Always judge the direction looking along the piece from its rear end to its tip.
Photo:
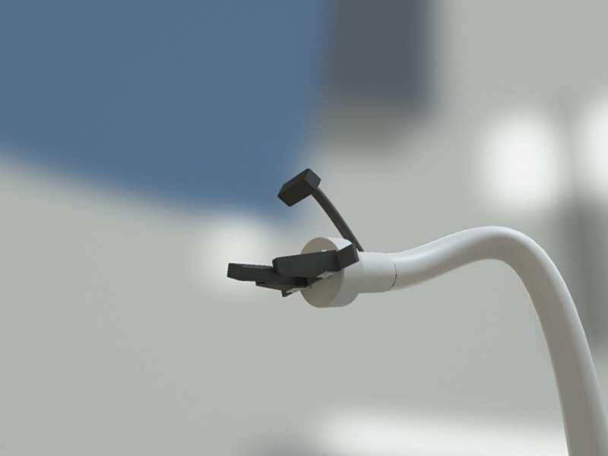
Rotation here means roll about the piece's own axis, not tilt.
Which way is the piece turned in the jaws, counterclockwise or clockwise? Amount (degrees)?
27° counterclockwise
